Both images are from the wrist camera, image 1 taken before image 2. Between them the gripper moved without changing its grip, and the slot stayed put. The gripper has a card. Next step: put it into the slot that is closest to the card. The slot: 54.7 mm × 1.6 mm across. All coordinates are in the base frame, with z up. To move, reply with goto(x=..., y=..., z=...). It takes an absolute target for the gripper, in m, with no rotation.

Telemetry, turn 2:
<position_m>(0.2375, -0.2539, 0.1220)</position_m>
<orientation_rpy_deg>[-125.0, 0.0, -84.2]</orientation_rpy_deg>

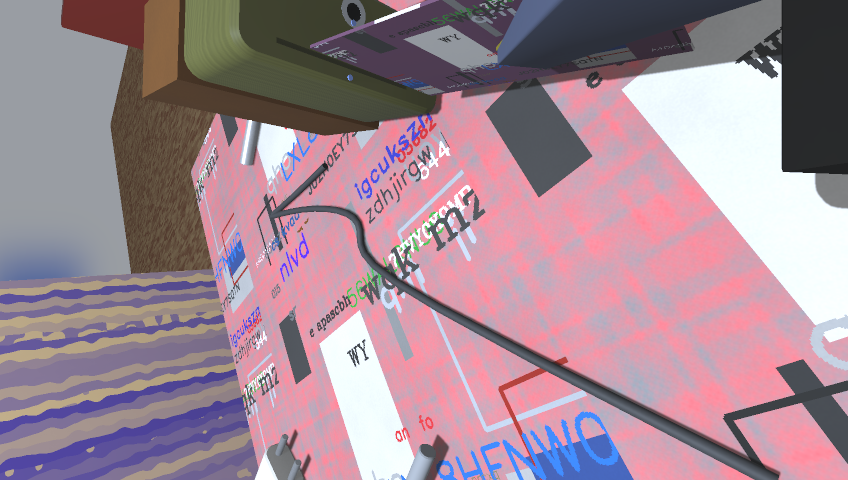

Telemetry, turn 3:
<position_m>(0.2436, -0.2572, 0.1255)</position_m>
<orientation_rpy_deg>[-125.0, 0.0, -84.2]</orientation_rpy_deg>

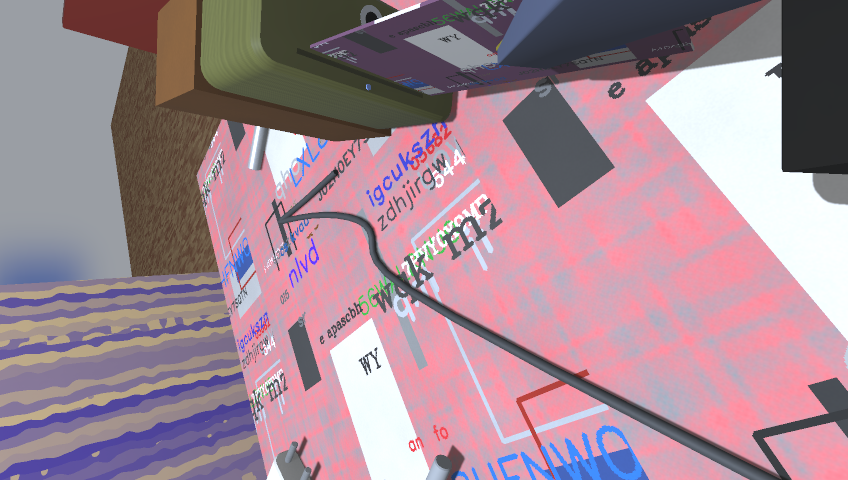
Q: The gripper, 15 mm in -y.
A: goto(x=0.2436, y=-0.2722, z=0.1255)
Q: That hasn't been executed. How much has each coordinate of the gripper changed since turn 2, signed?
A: (0.0061, -0.0033, 0.0035)
